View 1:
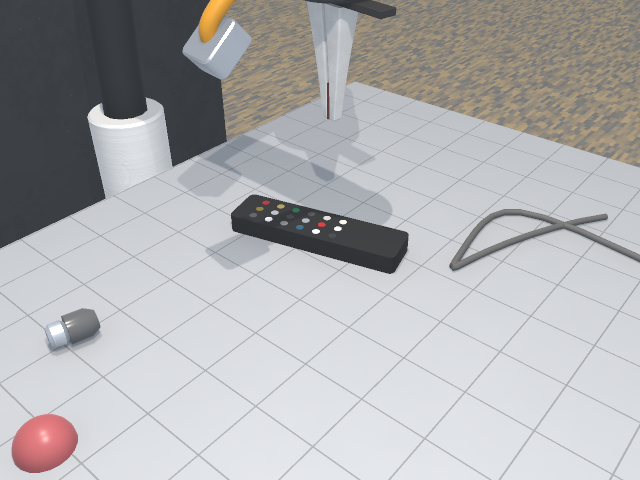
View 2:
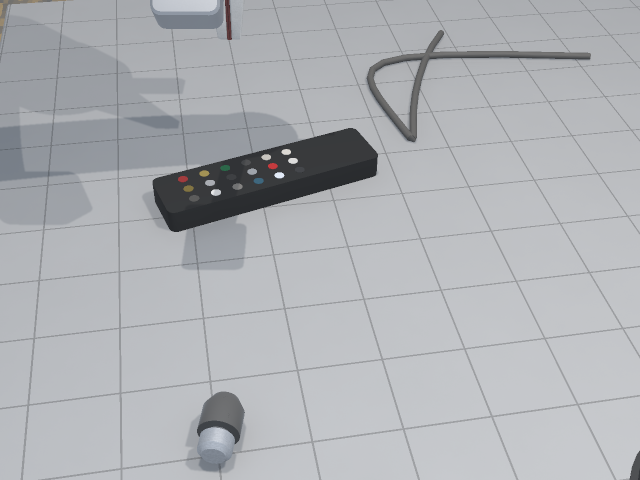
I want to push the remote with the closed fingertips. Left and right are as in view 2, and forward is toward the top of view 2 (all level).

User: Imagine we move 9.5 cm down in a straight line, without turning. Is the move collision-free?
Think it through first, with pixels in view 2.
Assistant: Path of the gripper's tip: (230, 36) to (236, 149)
Height above the table: 10.1 cm to 0.5 cm
Nothing is in the way.
Answer: Yes
